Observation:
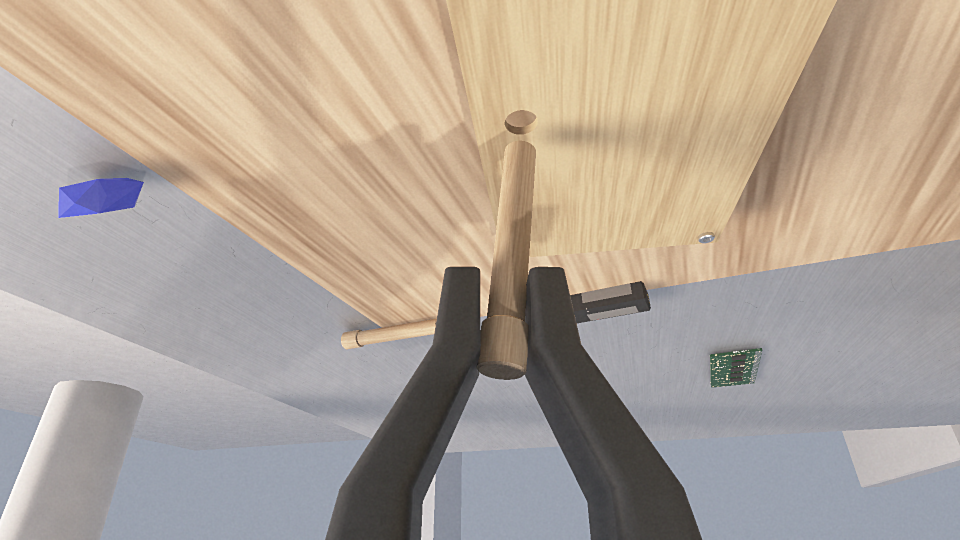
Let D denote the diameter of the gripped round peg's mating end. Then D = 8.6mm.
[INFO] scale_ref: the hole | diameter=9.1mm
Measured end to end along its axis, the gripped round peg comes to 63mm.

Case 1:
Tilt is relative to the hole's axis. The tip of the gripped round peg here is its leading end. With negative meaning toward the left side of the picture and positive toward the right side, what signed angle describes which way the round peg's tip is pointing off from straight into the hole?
+6°
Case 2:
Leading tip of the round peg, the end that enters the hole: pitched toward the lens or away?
Away
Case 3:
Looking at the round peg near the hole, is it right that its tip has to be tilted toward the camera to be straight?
Yes
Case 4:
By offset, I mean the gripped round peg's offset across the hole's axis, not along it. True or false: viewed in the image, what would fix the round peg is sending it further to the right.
True
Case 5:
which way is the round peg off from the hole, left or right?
left
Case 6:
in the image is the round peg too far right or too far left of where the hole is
too far left
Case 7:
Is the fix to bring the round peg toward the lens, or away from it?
Toward the lens, 4.1 mm.
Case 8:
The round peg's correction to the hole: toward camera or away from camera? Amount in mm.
Toward camera, 4.1 mm.
